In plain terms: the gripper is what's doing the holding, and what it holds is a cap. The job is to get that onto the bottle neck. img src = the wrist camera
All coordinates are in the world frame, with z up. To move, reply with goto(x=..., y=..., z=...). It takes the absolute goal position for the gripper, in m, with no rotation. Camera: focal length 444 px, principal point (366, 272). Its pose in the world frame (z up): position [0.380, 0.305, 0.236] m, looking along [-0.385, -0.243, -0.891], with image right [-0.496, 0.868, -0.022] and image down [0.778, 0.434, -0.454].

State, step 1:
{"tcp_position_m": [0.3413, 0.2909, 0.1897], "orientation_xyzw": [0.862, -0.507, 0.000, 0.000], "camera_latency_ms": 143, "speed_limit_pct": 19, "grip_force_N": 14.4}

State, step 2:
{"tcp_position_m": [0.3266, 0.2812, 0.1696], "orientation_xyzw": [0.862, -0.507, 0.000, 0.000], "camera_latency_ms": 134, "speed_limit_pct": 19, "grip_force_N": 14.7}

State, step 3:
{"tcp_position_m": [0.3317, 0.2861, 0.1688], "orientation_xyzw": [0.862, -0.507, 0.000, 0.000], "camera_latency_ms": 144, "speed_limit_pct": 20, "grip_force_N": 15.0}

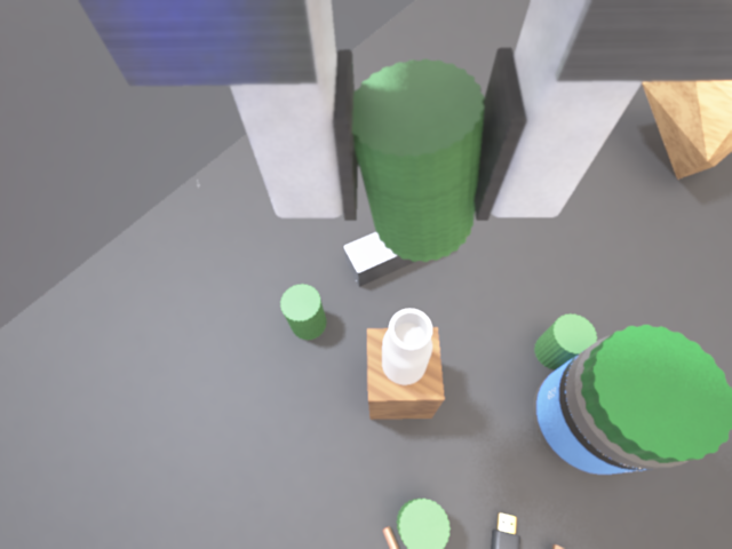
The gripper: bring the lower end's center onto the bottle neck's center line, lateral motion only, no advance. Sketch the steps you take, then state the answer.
Now at [0.3317, 0.2861, 0.1688]
Move by [-0.0016, 0.0013, 0.0000]
x: 0.3317 - 0.0016 = 0.3301
y: 0.2861 + 0.0013 = 0.2874
z: 0.1688 + 0.0000 = 0.1688
Answer: goto(x=0.3301, y=0.2874, z=0.1688)
